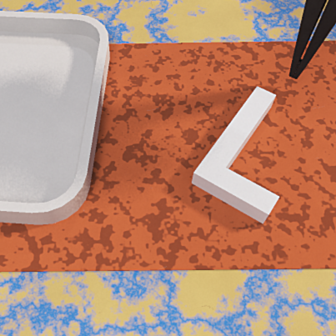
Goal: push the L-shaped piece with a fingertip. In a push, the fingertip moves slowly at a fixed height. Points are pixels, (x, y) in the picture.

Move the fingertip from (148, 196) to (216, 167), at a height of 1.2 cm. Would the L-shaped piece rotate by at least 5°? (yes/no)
no
